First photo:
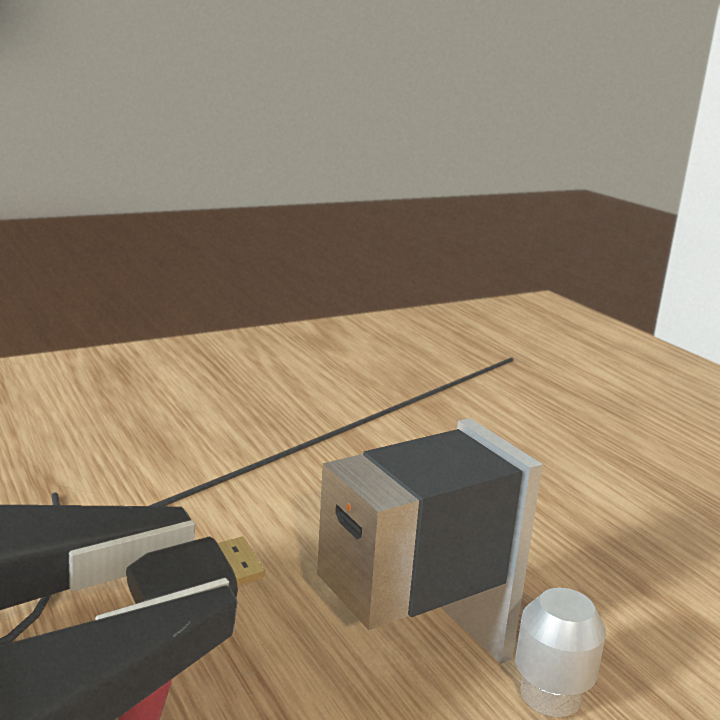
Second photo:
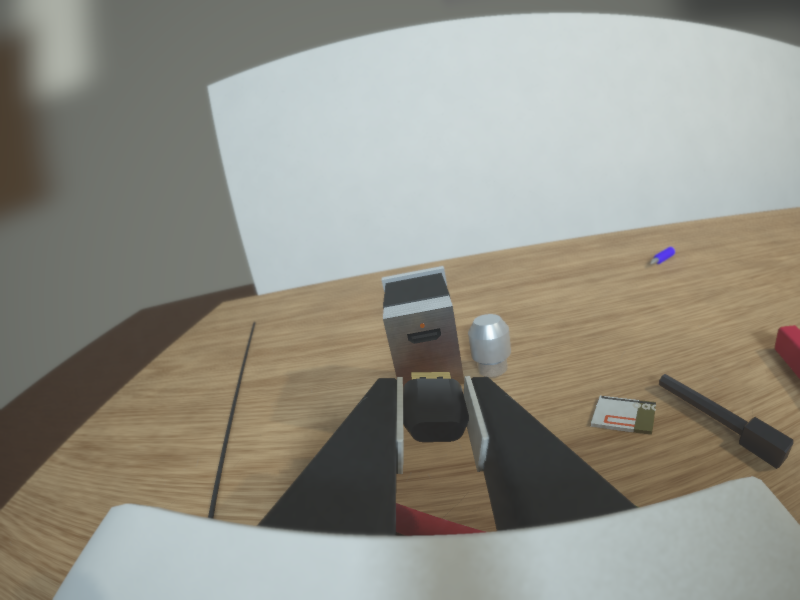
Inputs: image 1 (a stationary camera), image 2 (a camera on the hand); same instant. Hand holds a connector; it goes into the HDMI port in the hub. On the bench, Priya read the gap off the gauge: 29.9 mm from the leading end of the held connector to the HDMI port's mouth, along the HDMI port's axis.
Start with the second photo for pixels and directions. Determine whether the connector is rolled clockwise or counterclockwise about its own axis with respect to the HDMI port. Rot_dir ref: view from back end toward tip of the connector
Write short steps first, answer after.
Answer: Across its tip, its midline runs from (411, 377) to (449, 376)
Matched to the HDMI port, that would run from (411, 380) to (448, 373)
So it's rolled about 11° clockwise
Final answer: Clockwise
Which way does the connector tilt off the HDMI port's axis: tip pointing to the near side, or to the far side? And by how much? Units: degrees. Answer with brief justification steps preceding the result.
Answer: If it were straight, the connector would be seen about 31° from end-on
It's seen about 31° from end-on
Its back end leans 31 - 31 = 0°
Final answer: 0°
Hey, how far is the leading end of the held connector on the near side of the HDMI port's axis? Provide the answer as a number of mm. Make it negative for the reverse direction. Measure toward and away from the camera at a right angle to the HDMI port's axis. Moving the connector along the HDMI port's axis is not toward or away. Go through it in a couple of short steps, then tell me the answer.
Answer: The second photo: tip at (430, 377), HDMI port at (424, 336)
The first photo: tip at (253, 558), HDMI port at (348, 523)
Let g be the gap along the axis, d the offset away from the second photo's camera, and s the offset to the right in the second photo
s ≈ 0.1 mm
In the second photo it looks 15.3 mm out along the axis: 0.42 g + 0.91 d = 15.3
In the first photo it looks 27.4 mm out along the axis: 0.89 g + 0.29 d - 0.35 s = 27.4
Solving: g = 29.8 mm, d = 3.0 mm
Final answer: -3.0
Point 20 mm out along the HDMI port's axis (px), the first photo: (286, 540)
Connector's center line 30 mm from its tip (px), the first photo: (146, 589)
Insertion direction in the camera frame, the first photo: [0.85, -0.15, 0.51]
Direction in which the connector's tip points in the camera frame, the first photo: [0.85, -0.15, 0.51]
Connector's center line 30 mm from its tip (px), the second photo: (436, 426)
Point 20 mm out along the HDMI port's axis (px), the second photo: (427, 357)
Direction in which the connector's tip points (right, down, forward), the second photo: [0.00, -0.33, 0.94]
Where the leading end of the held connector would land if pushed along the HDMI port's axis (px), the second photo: (425, 342)
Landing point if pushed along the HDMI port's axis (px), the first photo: (347, 531)
